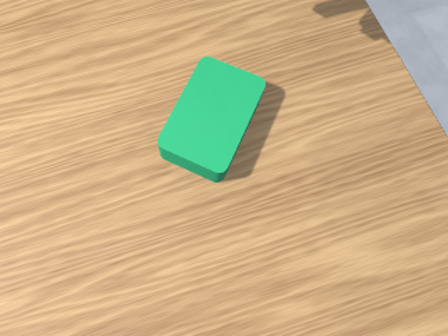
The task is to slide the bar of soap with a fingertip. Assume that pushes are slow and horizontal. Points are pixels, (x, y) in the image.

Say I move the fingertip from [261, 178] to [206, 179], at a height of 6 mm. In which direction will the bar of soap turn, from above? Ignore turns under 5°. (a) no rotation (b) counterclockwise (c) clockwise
c
